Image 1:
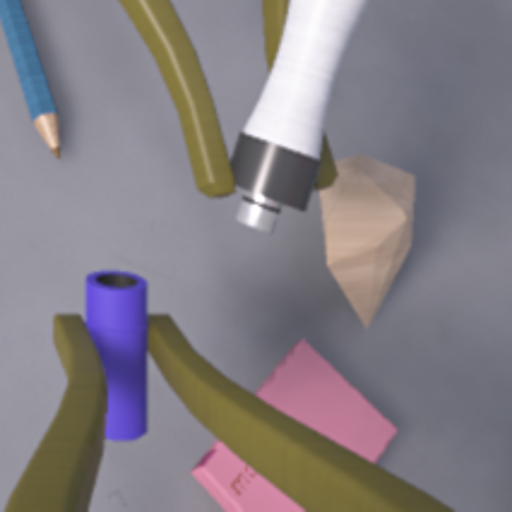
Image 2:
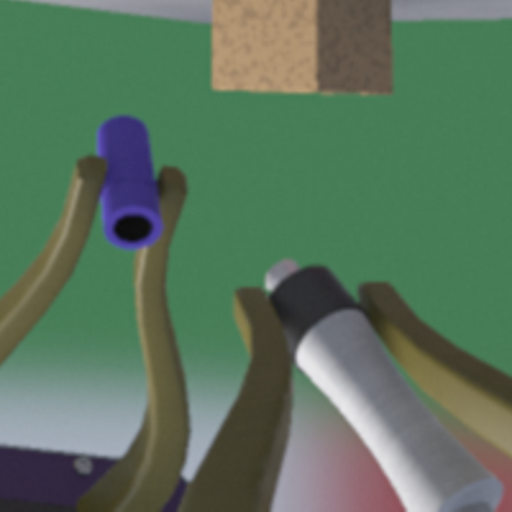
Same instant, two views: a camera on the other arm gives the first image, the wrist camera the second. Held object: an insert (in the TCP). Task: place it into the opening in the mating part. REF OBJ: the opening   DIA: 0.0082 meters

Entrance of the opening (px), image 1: (116, 280)
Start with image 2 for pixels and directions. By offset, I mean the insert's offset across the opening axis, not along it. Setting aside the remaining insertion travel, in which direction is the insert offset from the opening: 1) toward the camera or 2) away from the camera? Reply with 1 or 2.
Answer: 2
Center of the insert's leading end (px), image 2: (280, 273)
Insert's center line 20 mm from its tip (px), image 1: (285, 130)
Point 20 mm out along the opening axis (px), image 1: (116, 177)
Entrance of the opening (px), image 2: (133, 228)
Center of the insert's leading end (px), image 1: (254, 226)
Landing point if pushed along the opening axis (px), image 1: (254, 275)
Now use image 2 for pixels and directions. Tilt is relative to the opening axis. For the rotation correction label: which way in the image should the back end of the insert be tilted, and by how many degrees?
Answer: Left, 20°
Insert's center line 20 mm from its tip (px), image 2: (343, 355)
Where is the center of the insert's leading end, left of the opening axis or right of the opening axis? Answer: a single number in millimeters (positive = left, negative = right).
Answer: -27.0
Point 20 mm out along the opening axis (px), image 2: (142, 309)
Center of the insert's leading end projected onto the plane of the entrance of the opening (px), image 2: (270, 236)
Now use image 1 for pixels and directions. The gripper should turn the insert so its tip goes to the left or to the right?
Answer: So the tip goes to the right.
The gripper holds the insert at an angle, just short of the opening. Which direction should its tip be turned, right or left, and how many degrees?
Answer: Right, 18 degrees
